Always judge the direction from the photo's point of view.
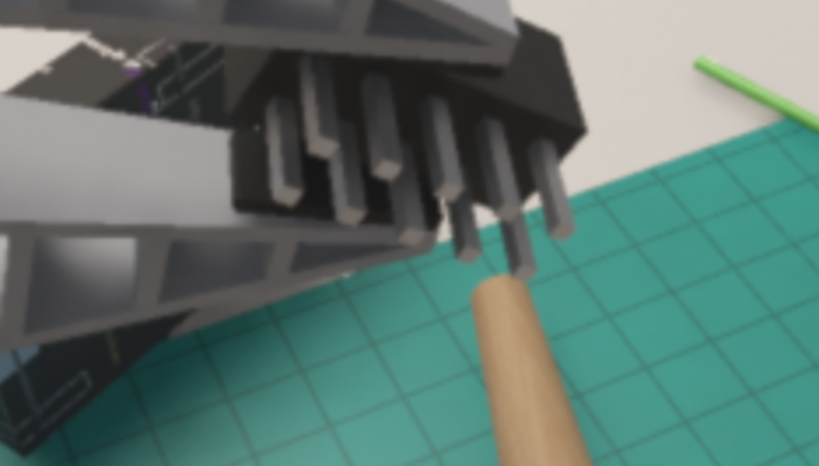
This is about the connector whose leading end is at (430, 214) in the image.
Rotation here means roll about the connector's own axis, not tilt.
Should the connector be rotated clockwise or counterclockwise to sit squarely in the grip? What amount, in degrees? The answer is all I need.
counterclockwise, 17°
